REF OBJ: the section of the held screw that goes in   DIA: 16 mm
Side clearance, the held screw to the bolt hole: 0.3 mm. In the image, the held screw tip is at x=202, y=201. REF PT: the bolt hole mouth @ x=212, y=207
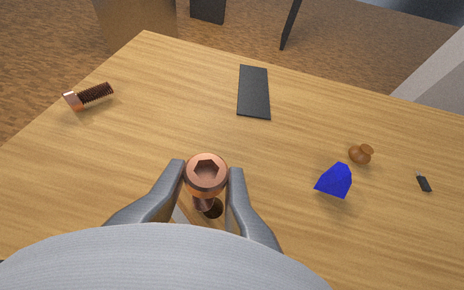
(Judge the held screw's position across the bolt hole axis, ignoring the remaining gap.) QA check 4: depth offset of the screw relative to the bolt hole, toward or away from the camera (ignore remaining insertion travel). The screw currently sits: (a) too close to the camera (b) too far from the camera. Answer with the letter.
b

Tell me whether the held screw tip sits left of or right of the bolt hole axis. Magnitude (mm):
8.1 mm left

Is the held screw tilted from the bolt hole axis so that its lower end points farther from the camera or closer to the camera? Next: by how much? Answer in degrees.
3° closer

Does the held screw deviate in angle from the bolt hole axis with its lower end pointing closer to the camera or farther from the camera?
Closer

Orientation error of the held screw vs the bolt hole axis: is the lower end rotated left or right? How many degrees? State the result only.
0°
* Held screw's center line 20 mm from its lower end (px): x=204, y=190
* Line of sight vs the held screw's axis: 21°
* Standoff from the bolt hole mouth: 2.9 mm
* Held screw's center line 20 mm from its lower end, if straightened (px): x=203, y=191
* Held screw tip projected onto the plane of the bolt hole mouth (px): x=202, y=202
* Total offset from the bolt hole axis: 8.4 mm
